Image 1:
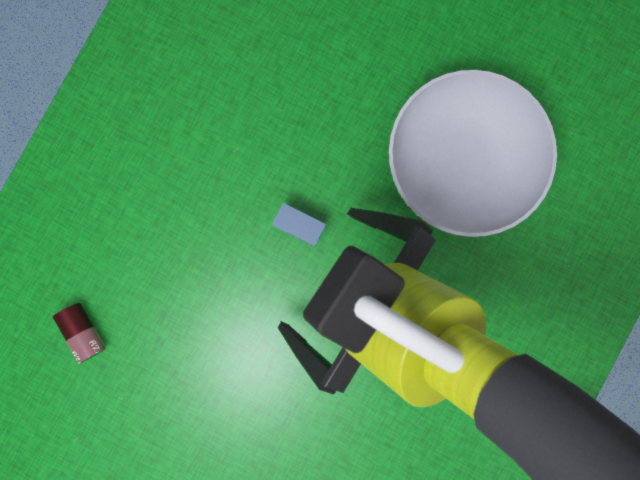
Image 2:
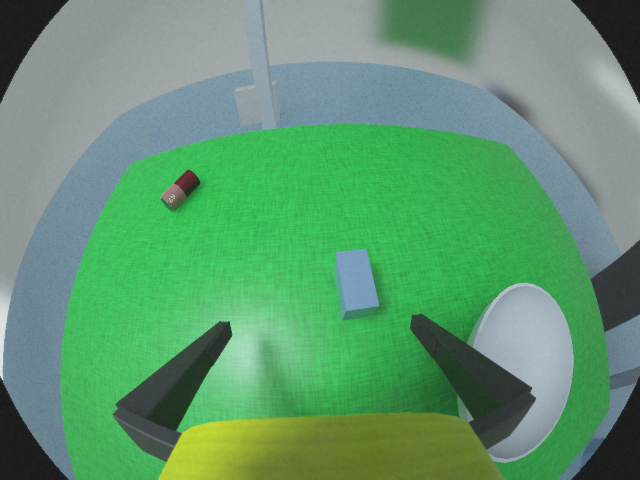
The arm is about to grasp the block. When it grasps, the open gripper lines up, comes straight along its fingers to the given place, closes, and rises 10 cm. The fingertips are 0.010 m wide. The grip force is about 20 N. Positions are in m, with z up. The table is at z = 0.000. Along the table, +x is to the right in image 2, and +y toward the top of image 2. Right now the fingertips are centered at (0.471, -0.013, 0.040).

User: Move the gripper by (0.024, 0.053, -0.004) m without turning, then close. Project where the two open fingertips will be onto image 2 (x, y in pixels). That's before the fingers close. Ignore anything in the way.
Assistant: (276, 255) and (425, 249)

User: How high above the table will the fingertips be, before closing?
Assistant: 0.036 m

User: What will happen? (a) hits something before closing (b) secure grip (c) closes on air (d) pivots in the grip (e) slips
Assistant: c

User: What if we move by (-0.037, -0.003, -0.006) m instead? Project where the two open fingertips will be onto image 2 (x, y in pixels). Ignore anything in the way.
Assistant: (186, 327) and (350, 333)

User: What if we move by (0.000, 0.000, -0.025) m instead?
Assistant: (244, 334) and (397, 328)

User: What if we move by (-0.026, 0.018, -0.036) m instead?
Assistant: (222, 311) and (358, 310)

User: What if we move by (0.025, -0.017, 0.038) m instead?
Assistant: (248, 358) and (486, 331)

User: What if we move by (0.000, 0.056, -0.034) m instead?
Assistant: (256, 268) and (385, 263)

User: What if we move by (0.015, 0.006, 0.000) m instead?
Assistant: (255, 321) and (430, 310)

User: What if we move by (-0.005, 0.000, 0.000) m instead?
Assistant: (223, 327) and (402, 322)

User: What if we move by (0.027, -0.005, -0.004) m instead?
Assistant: (275, 341) and (445, 325)
